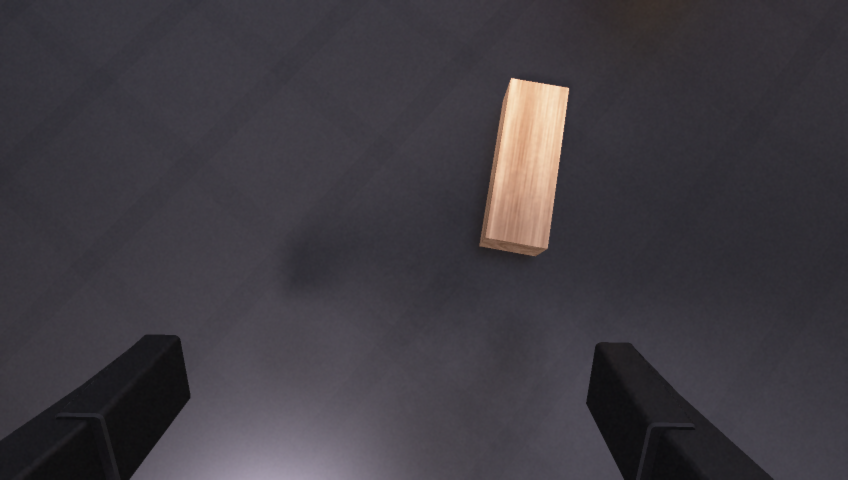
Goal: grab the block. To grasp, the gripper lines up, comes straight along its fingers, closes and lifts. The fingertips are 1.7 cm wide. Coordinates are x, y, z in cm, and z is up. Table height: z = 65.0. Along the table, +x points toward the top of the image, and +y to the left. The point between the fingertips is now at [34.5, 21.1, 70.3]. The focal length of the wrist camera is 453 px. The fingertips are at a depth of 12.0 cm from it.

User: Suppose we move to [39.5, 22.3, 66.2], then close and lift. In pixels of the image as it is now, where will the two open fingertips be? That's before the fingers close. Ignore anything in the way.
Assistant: [223, 221] and [508, 226]

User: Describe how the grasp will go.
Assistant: A finger hits the block on the way in.
